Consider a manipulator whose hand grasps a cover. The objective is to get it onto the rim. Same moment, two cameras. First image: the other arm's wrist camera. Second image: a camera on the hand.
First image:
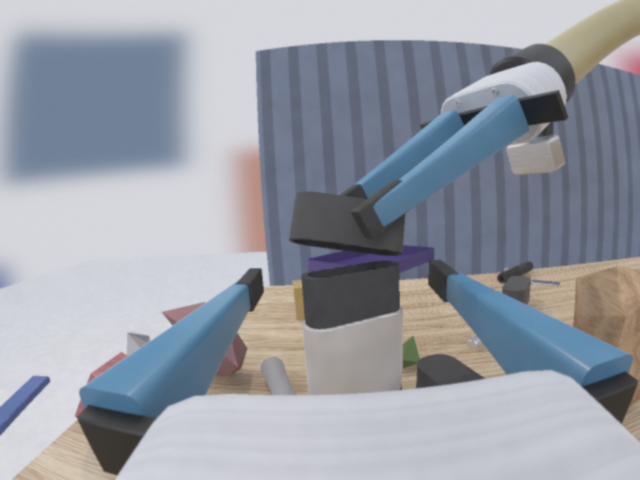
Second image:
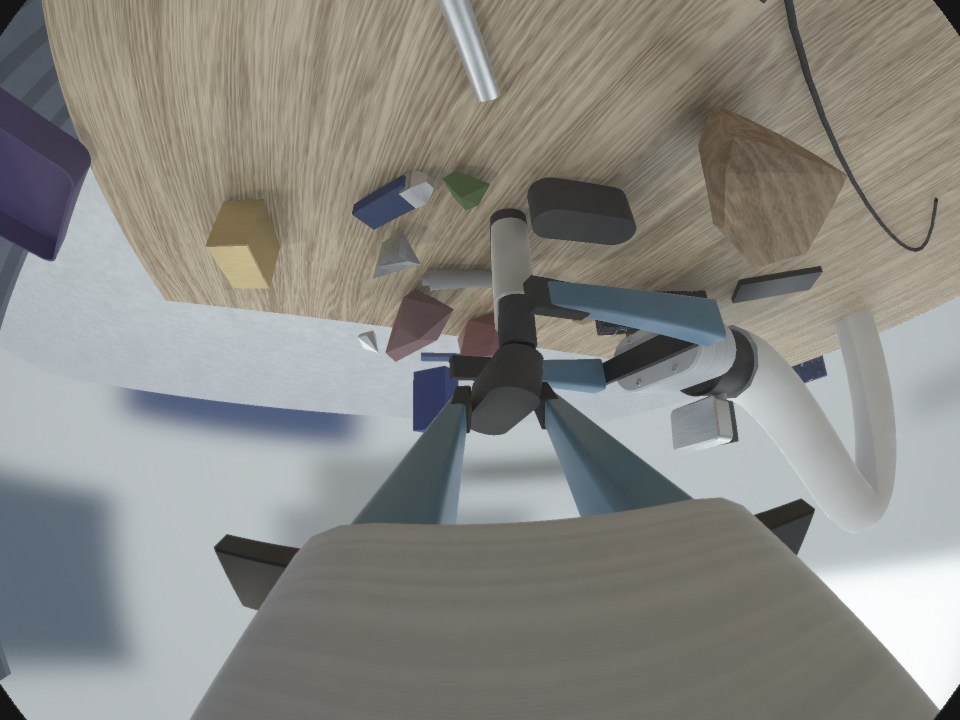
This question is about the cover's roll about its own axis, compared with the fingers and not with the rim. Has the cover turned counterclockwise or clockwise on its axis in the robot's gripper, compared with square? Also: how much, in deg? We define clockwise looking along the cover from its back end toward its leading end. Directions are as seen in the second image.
22 deg clockwise
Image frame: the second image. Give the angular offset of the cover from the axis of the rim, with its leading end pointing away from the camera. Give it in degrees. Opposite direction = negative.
+17
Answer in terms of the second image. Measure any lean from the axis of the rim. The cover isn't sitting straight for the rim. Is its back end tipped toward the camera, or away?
Toward
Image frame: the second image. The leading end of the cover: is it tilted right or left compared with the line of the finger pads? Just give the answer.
Right
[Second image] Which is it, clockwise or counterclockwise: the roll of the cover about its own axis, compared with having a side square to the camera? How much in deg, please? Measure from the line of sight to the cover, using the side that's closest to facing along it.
18 deg clockwise
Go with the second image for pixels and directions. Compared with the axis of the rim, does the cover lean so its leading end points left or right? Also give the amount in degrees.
10 deg right
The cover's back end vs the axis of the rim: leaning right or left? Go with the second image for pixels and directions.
Left
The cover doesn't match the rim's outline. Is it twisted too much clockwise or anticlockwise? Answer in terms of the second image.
clockwise
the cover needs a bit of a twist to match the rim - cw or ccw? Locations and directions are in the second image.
ccw
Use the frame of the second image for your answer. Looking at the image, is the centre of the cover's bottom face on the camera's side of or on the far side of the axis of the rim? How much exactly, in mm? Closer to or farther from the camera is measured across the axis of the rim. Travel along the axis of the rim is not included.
1.0 mm to the camera's side
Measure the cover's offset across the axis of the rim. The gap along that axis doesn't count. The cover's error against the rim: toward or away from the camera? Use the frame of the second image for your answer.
Toward
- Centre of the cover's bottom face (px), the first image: x=345, y=247
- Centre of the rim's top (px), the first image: x=352, y=269
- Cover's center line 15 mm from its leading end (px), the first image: x=349, y=217
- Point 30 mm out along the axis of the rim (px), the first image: x=348, y=205
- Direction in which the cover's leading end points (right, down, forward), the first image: [-0.12, 0.98, -0.15]
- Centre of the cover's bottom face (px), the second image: x=505, y=374
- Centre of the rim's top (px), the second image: x=517, y=356
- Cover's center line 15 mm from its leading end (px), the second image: x=501, y=400
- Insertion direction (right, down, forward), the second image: [-0.04, -0.95, 0.31]
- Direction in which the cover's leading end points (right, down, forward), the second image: [0.17, -0.81, 0.56]
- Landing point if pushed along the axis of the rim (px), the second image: x=504, y=357
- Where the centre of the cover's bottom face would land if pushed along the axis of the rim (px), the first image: x=346, y=266
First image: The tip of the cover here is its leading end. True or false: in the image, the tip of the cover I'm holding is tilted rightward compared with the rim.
False
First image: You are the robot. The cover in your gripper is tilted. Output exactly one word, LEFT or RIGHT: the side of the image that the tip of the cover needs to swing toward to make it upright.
RIGHT
